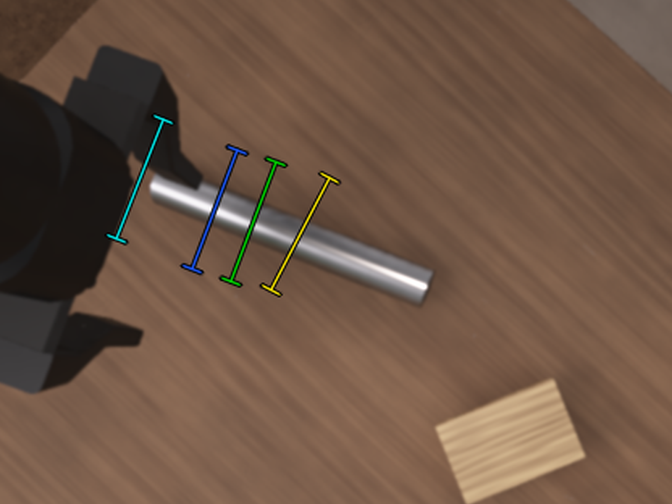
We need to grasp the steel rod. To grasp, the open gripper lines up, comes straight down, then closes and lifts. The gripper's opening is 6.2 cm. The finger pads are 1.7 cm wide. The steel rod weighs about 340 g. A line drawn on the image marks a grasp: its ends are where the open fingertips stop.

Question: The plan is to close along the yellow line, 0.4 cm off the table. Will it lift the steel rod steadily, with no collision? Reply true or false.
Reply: true
